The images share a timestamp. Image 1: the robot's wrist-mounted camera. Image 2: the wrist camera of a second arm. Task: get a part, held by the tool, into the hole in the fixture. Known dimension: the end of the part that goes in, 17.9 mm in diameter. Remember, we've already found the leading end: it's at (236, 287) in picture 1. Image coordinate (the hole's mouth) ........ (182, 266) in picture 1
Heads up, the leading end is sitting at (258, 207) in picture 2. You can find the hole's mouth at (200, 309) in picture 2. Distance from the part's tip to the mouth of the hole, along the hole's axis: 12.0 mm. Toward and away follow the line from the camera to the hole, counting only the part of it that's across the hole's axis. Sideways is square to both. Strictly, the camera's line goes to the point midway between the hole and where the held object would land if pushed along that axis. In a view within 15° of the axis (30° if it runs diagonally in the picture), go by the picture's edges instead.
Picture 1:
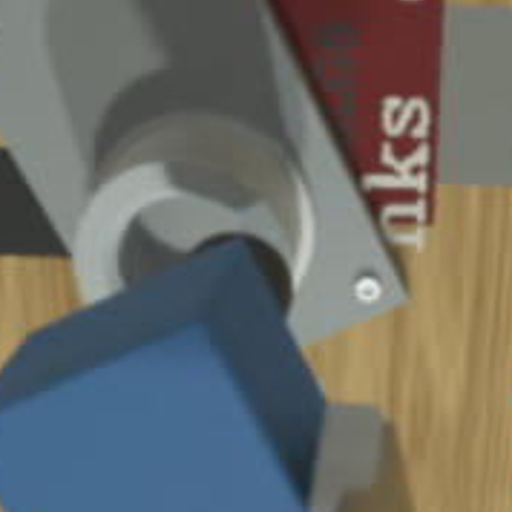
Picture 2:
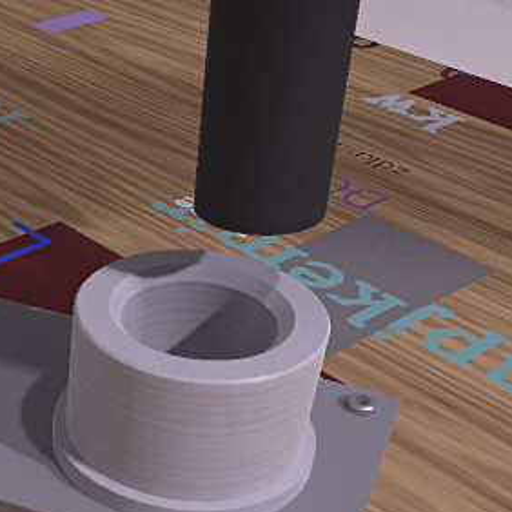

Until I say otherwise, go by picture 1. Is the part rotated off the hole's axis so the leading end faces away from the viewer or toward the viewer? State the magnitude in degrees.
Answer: 3° away
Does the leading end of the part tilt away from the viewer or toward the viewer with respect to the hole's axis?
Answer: Away
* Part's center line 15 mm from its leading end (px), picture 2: (272, 99)
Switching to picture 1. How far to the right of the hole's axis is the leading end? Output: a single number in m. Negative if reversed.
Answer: 0.0091
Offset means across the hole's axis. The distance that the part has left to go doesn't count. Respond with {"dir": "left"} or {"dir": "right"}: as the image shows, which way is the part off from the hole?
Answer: {"dir": "right"}
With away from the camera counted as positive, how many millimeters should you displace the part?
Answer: 4.9 mm
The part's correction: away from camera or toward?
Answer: Away from the camera.
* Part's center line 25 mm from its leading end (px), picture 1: (212, 339)
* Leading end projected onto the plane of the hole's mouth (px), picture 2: (245, 283)
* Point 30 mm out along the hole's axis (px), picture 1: (149, 335)
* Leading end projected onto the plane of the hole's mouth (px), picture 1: (245, 262)
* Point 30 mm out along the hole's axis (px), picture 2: (233, 98)
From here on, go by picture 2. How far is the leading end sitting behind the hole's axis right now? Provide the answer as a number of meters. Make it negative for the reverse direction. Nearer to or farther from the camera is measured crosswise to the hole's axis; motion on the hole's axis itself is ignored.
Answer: 0.0087
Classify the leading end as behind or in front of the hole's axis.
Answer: Behind
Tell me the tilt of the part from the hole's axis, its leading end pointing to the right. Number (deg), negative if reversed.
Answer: 3
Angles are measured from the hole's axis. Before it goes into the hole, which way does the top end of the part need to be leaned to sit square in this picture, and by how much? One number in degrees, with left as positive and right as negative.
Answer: -3°
